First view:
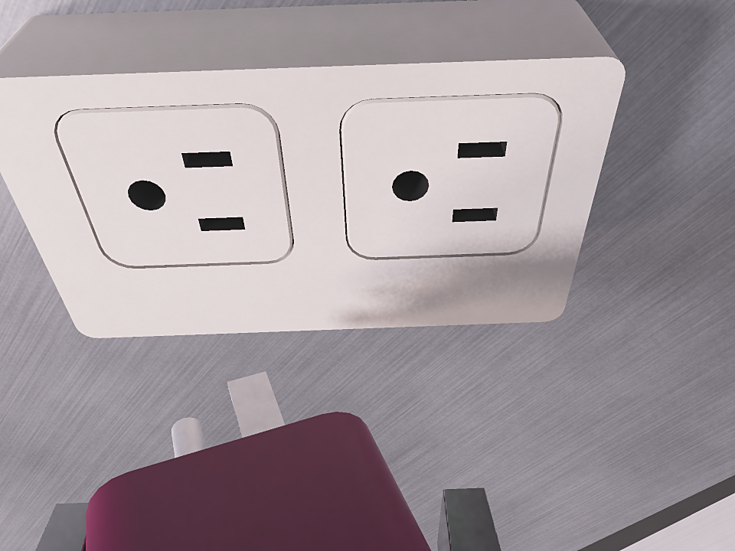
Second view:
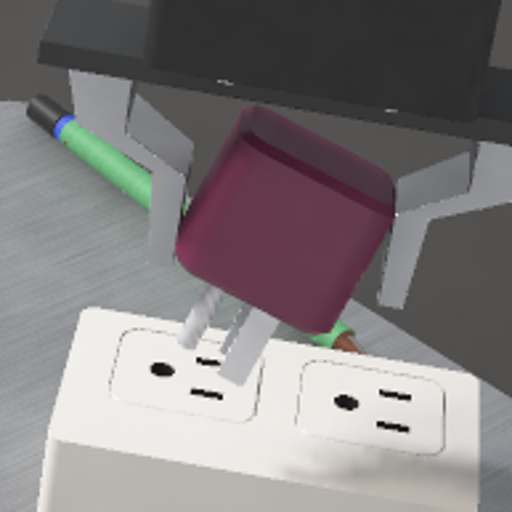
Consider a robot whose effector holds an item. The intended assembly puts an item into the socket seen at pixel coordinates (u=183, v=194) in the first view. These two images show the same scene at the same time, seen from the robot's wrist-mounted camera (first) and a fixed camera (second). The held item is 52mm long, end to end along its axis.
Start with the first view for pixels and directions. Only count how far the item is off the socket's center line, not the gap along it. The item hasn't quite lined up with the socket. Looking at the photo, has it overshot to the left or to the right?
It has overshot to the right.
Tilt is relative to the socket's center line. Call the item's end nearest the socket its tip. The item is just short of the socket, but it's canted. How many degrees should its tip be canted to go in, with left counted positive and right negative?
-14°
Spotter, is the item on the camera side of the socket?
No
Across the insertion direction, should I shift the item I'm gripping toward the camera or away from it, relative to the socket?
I should shift it toward the camera.
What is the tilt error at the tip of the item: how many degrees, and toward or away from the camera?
17° away from the camera
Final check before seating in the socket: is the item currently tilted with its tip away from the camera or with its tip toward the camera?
It is tilted with its tip 17° away from the camera.
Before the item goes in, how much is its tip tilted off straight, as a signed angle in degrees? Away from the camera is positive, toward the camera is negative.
+17°
